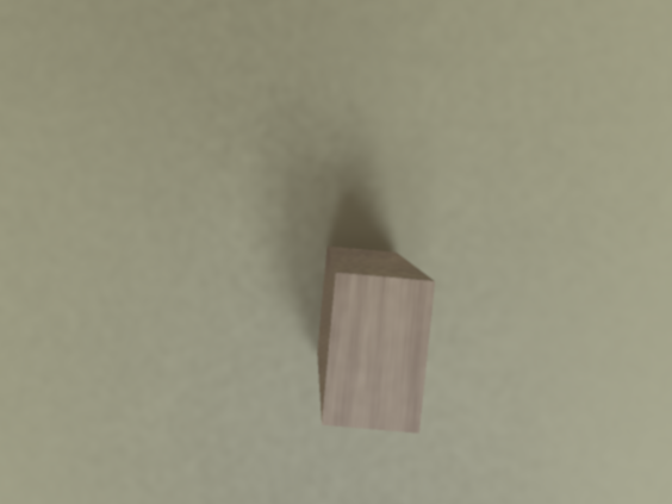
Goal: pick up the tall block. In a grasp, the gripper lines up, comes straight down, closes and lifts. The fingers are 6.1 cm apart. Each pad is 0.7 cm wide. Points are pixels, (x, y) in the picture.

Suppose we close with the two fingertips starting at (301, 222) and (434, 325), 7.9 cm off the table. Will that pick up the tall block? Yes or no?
No
